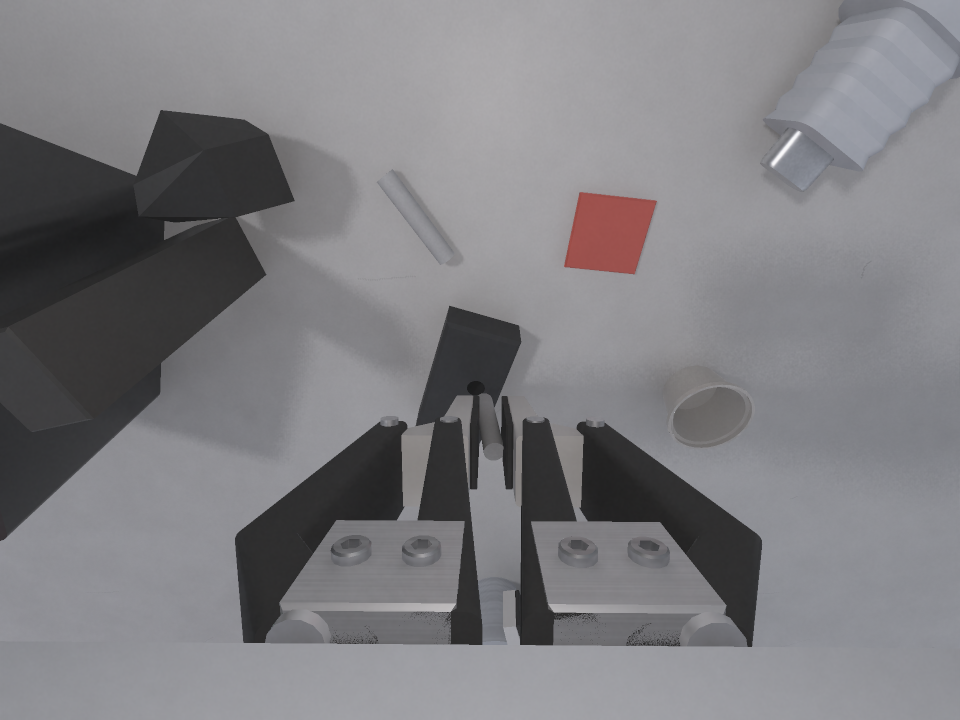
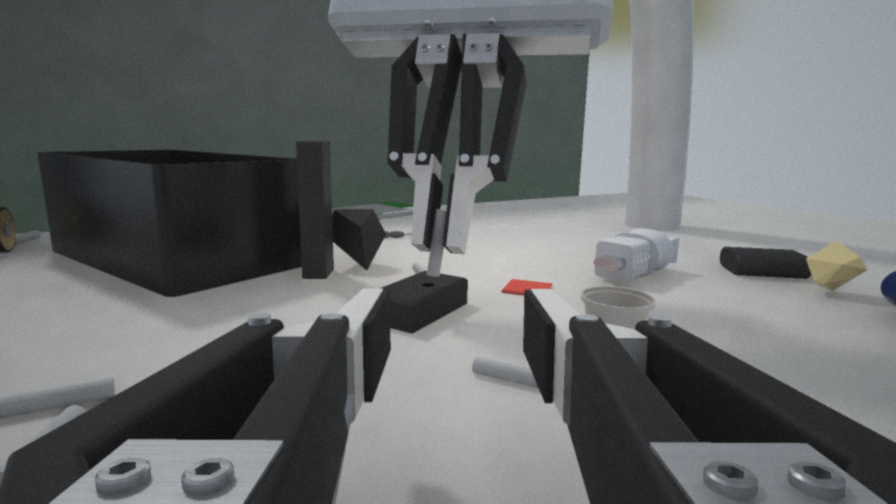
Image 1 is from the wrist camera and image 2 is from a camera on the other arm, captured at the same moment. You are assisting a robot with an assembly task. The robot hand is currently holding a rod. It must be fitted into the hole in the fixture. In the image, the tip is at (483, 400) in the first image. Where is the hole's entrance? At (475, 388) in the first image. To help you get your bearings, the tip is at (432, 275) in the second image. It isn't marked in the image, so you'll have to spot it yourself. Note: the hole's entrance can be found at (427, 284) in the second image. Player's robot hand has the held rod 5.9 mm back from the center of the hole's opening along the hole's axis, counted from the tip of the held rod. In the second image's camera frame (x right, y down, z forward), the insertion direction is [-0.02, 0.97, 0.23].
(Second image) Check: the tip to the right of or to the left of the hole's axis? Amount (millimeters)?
2.5 mm right
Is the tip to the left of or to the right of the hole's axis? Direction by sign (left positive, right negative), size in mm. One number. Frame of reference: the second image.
-2.5
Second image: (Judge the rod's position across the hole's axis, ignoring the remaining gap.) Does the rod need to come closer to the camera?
No.
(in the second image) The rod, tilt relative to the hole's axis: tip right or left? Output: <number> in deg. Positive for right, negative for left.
-8
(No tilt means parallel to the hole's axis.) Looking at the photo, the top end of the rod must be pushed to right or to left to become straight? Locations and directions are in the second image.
left
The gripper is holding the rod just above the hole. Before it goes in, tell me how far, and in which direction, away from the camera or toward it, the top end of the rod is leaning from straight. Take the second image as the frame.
7 degrees, away from the camera
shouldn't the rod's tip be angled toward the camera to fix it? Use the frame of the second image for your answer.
no
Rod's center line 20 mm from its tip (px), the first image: (489, 428)
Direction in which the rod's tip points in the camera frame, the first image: [-0.10, -0.40, 0.91]
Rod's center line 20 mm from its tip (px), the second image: (439, 236)
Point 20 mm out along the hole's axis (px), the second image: (428, 247)
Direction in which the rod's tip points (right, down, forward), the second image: [-0.16, 0.98, 0.11]
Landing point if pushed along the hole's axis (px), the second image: (432, 286)
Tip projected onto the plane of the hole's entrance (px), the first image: (483, 392)
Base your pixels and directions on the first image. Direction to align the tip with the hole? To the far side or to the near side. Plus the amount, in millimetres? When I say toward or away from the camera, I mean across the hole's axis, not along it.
1.7 mm to the near side
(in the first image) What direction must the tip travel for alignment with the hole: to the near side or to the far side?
Near side
